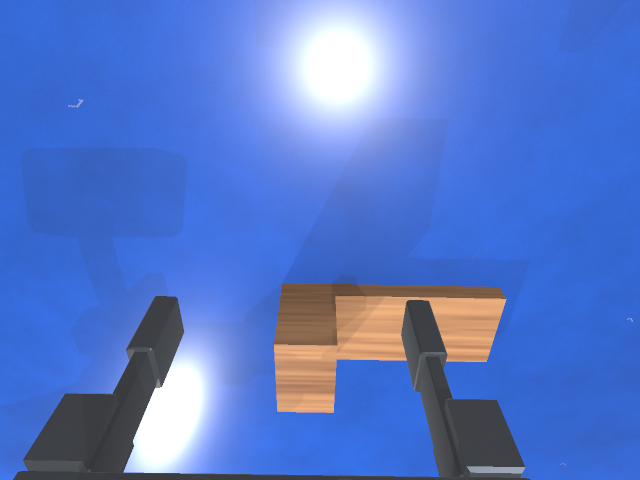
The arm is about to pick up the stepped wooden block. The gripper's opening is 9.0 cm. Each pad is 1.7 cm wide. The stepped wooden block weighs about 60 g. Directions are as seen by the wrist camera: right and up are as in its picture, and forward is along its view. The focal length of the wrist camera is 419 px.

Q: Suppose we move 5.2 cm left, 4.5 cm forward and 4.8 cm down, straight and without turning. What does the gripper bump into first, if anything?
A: The stepped wooden block

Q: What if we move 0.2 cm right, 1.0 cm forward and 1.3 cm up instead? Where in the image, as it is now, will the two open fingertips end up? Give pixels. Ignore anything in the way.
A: (194, 281) and (403, 284)

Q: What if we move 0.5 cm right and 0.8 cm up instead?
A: (194, 295) and (416, 298)
